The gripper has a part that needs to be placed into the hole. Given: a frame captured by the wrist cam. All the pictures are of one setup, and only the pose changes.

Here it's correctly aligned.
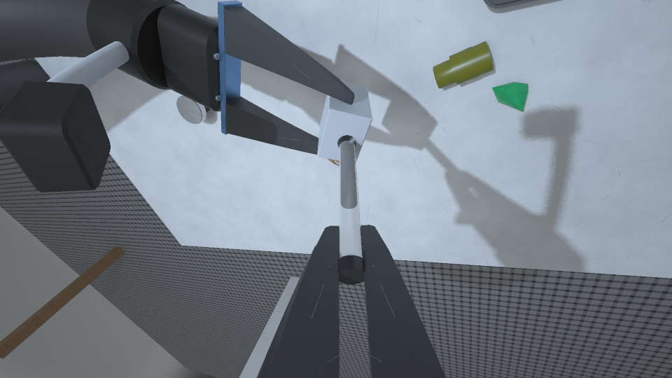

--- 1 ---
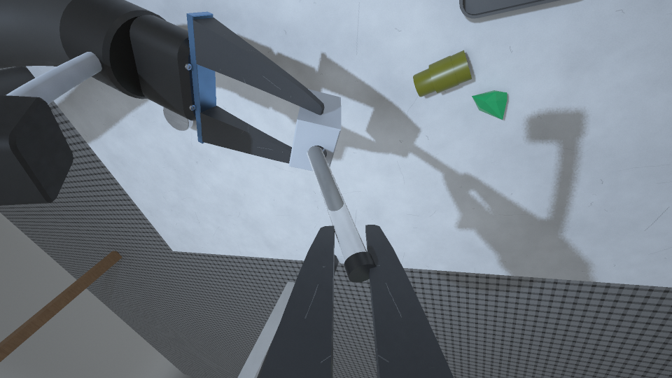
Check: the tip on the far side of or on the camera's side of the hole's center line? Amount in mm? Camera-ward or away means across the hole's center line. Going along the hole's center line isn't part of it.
camera's side, 2.1 mm

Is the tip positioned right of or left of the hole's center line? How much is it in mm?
left, 2.2 mm

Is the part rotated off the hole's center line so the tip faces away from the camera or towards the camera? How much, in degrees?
away, 4°

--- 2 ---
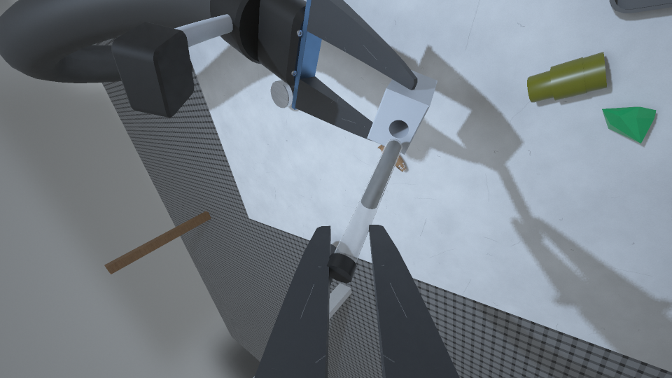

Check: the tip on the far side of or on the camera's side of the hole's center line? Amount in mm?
far side, 6.5 mm

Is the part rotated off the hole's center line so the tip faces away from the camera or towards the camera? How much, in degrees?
towards, 7°

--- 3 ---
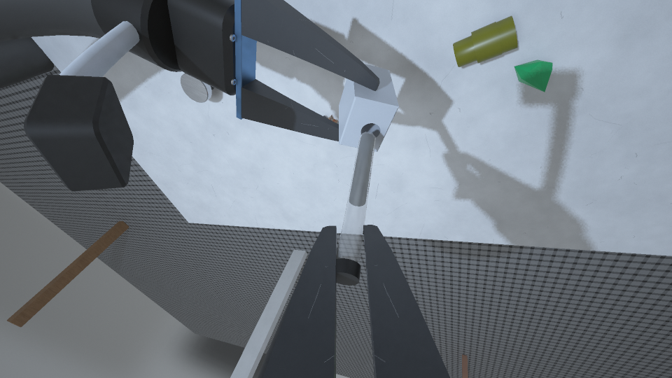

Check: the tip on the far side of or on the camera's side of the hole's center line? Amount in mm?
camera's side, 0.6 mm

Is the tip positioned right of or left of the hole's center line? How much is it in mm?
left, 2.5 mm

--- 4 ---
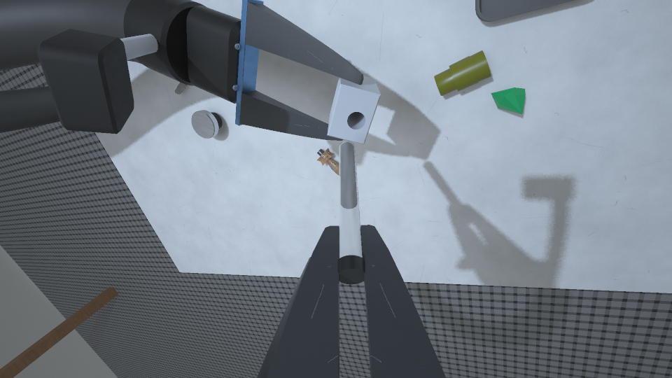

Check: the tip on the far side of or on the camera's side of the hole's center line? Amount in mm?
far side, 10.8 mm

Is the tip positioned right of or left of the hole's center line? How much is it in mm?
left, 8.2 mm

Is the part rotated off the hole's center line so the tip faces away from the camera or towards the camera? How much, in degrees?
towards, 9°

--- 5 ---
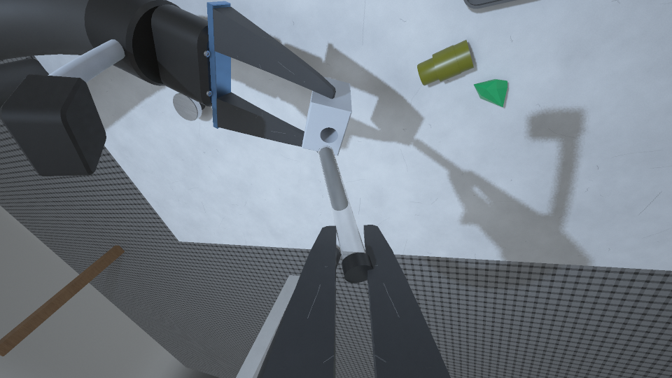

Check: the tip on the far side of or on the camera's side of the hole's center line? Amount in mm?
far side, 1.0 mm

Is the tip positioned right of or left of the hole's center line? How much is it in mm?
left, 2.1 mm

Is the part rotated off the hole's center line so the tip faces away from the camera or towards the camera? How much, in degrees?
away, 3°

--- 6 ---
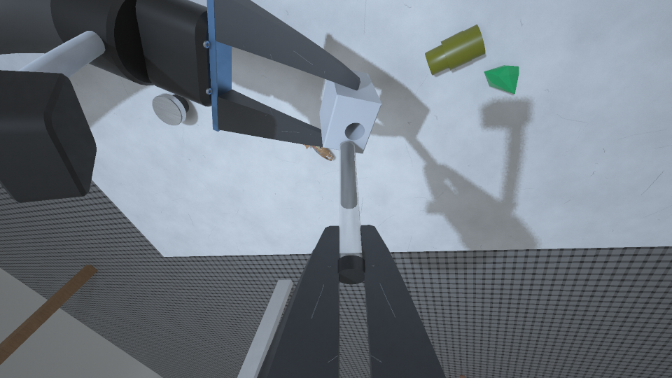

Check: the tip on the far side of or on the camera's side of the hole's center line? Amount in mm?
far side, 10.2 mm

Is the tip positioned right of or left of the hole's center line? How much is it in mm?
left, 7.8 mm

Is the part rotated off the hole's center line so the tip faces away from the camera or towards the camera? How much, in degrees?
away, 2°
